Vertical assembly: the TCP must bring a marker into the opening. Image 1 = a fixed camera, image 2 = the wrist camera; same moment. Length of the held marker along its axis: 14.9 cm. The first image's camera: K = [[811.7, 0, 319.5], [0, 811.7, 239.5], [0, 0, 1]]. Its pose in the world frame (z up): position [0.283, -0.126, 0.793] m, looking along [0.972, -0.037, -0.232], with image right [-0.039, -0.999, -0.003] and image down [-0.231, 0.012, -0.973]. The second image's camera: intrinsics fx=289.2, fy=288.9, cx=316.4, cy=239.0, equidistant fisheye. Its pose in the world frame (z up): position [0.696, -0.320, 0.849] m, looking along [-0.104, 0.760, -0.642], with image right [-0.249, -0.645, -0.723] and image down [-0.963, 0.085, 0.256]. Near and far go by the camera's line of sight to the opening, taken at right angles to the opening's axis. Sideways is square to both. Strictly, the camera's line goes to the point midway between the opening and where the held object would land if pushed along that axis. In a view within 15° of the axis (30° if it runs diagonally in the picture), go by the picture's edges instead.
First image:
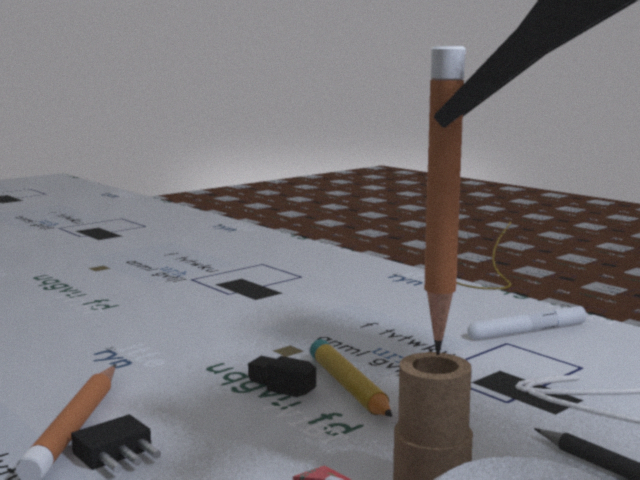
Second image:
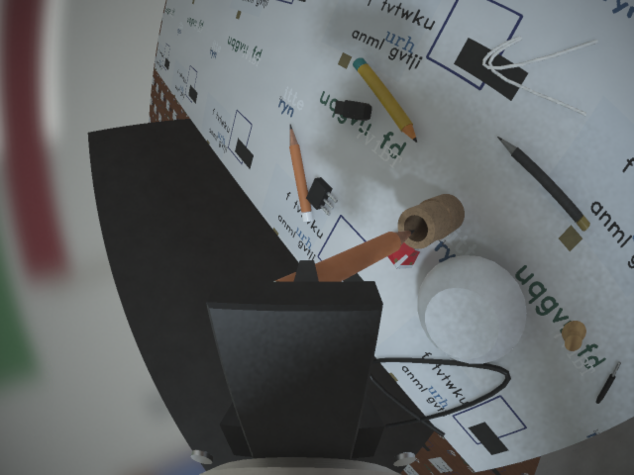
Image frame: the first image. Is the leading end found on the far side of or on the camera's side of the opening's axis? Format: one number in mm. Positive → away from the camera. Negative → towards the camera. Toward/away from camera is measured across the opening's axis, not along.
-0.5
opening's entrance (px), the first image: [435, 365]
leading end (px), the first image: [437, 355]
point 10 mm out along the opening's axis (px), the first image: [436, 346]
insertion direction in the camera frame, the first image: [0.00, 0.97, 0.23]
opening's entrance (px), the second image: [415, 228]
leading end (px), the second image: [413, 230]
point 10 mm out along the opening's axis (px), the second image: [410, 231]
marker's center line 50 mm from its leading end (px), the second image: [379, 247]
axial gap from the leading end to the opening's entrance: 5.6 mm
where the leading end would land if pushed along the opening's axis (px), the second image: [416, 229]
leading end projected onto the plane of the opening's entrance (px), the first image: [437, 365]
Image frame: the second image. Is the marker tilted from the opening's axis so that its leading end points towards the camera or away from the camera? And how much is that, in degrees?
0 deg
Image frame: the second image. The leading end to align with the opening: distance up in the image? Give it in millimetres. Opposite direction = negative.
0.9
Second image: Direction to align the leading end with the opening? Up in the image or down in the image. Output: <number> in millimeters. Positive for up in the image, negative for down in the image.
0.9
